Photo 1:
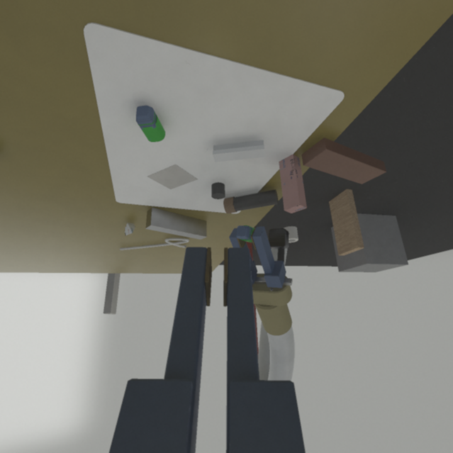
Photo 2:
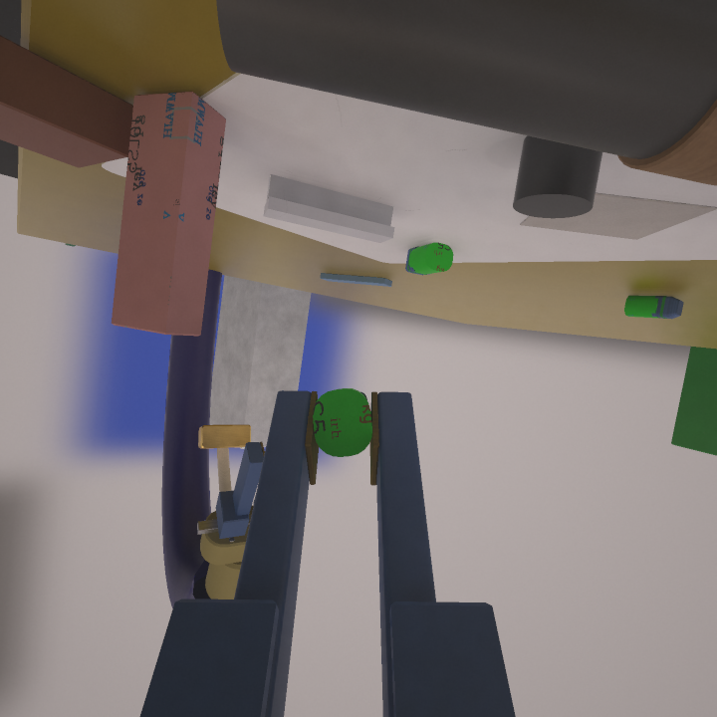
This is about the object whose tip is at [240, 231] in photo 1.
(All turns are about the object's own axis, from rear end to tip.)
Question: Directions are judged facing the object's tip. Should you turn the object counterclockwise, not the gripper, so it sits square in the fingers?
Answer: yes
